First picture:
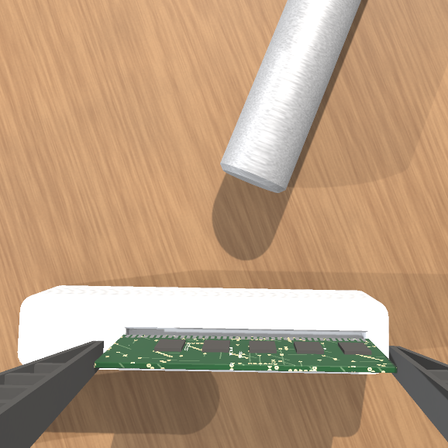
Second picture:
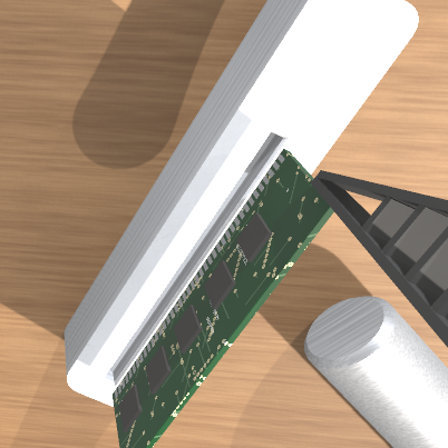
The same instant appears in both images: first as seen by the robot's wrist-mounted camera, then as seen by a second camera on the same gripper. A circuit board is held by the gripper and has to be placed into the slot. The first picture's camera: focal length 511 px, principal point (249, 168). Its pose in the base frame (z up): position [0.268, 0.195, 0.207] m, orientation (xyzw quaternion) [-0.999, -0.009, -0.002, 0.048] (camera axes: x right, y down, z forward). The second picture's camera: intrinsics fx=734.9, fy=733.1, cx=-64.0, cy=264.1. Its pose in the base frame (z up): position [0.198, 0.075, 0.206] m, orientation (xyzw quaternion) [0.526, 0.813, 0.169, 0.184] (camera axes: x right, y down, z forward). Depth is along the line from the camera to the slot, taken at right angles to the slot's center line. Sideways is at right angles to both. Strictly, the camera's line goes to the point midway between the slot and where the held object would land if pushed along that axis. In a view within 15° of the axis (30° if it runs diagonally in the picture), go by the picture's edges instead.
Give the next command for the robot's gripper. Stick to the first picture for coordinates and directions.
It's lined up and straight, so push it straight in.

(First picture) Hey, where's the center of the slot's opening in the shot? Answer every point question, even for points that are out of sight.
(245, 335)

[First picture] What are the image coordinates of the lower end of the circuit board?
(246, 339)

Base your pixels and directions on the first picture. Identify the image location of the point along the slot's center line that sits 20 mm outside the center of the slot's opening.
(245, 350)

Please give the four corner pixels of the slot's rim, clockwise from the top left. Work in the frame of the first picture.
(125, 328), (365, 332), (365, 343), (125, 339)

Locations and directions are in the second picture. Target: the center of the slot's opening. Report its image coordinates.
(185, 271)

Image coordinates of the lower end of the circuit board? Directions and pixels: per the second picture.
(191, 284)

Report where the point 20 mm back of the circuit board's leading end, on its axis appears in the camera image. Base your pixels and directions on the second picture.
(207, 325)

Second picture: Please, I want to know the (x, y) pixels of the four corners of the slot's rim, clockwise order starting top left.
(271, 133), (284, 138), (114, 383), (104, 379)

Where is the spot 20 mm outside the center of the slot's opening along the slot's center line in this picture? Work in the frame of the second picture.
(199, 309)

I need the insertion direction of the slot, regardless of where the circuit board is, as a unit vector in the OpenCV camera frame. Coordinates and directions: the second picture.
[0.12, -0.47, 0.88]

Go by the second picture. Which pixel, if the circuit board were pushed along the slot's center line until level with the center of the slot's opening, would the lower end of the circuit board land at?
(186, 272)

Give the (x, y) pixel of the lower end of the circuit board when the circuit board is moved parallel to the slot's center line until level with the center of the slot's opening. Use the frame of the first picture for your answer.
(246, 334)
